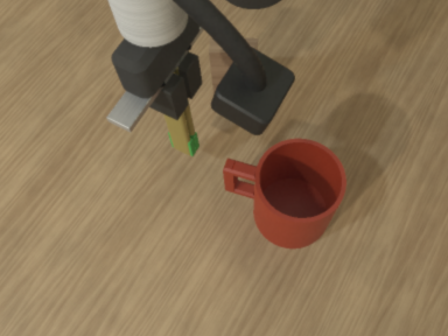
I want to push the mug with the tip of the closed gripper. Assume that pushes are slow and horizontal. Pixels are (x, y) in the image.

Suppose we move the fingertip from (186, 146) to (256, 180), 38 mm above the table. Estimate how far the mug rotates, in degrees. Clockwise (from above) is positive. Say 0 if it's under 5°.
0
